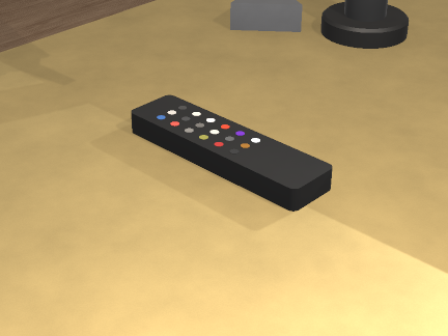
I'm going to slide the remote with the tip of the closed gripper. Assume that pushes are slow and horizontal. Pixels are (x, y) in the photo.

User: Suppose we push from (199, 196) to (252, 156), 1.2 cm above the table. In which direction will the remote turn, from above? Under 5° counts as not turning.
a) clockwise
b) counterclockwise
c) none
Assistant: b

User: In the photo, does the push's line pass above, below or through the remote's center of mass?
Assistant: Below it
